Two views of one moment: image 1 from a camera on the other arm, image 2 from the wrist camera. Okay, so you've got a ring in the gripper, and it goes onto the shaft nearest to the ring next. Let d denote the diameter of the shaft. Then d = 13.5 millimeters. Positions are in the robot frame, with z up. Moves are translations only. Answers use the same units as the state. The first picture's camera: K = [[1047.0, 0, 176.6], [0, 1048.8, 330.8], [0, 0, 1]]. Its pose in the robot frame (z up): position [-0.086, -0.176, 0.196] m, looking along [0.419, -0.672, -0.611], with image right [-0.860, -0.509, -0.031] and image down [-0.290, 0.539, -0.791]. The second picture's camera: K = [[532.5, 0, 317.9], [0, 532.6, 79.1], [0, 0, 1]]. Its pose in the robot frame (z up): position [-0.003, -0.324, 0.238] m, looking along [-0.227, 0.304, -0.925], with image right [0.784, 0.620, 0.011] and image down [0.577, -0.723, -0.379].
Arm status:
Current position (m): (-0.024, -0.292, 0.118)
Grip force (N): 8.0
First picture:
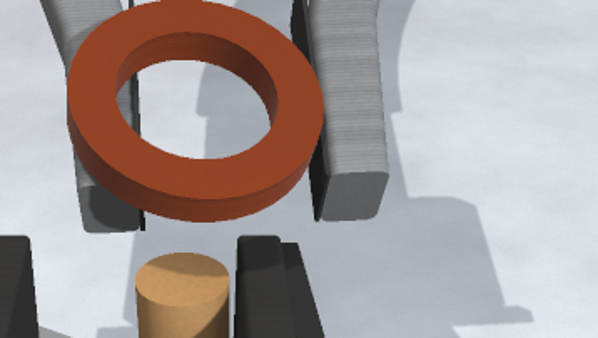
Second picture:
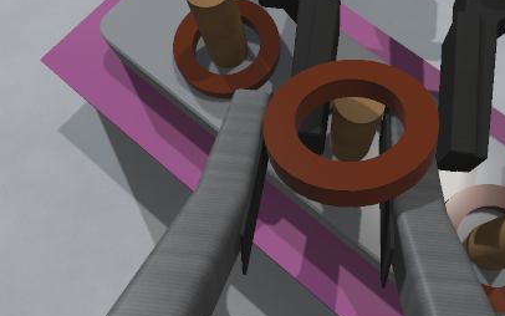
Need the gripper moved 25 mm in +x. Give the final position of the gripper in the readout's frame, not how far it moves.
(0.001, -0.292, 0.118)
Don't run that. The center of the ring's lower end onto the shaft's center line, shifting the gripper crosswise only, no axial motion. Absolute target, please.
(-0.030, -0.278, 0.118)
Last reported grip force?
8.0 N
